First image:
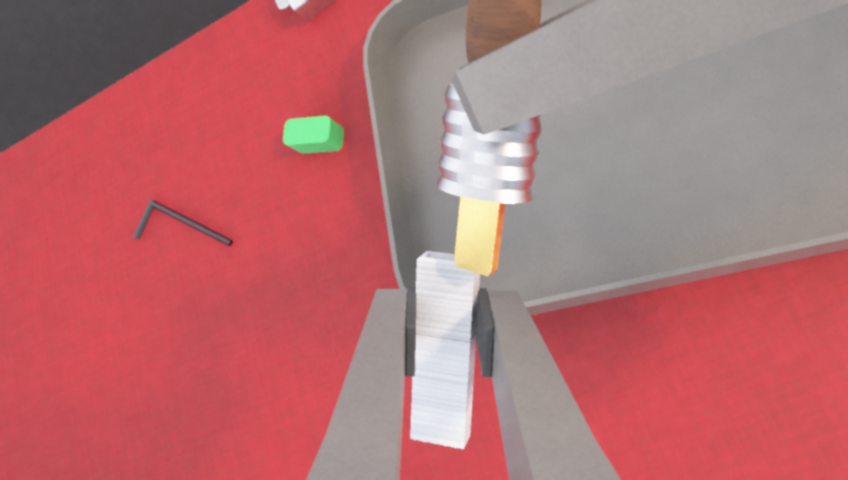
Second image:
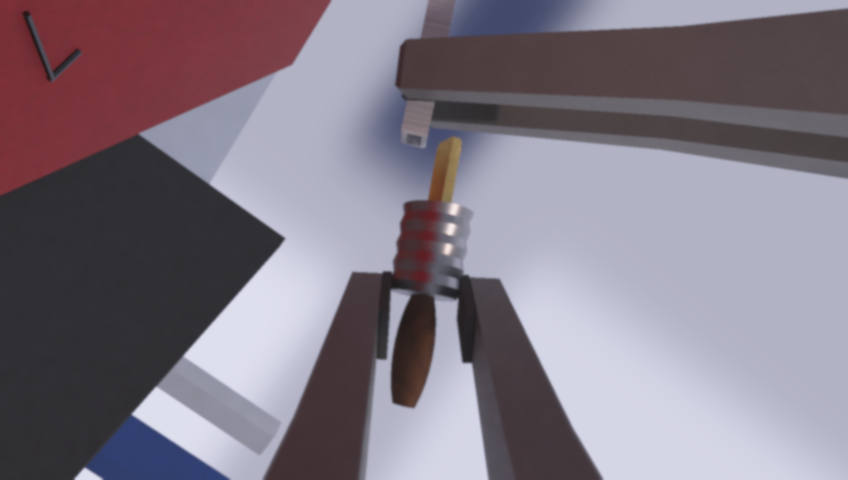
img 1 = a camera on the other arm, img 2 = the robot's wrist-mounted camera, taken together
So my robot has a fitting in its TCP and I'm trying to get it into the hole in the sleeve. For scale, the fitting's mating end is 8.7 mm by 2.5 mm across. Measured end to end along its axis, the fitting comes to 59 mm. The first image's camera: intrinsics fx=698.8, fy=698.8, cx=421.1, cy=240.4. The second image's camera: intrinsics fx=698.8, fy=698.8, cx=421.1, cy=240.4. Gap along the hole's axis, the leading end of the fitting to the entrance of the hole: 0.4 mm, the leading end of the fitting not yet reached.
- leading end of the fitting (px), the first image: [474, 270]
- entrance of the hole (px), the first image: [449, 257]
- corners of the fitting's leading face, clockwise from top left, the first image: [456, 266], [462, 264], [493, 274], [488, 276]
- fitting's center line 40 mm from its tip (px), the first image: [497, 63]
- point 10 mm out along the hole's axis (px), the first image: [451, 211]
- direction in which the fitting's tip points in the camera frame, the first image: [-0.08, 0.95, 0.29]
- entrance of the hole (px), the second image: [413, 140]
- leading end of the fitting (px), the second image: [450, 141]
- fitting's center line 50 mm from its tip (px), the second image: [410, 361]
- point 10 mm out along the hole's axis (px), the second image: [404, 180]
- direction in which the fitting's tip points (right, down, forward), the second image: [0.17, -0.97, 0.15]
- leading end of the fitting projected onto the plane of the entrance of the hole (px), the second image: [450, 139]
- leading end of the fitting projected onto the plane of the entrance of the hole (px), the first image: [474, 272]
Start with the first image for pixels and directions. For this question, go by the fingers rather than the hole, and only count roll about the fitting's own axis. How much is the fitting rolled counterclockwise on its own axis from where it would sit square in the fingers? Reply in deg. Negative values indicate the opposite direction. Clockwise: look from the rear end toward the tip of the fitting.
-20
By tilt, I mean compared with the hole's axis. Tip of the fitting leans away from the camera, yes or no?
Yes
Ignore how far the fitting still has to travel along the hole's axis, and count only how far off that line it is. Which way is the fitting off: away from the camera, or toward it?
toward
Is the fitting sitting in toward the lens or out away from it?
in
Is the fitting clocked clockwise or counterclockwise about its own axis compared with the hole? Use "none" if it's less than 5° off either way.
clockwise
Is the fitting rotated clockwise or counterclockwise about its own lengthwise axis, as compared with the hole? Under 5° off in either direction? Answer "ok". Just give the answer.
clockwise
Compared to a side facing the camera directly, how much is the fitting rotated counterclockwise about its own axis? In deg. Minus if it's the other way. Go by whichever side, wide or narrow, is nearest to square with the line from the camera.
-30
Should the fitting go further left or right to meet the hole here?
left
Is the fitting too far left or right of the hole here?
right
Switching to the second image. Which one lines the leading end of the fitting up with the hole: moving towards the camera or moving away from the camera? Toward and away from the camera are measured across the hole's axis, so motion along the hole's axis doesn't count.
away
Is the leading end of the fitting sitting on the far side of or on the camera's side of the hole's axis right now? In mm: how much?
camera's side, 7.4 mm
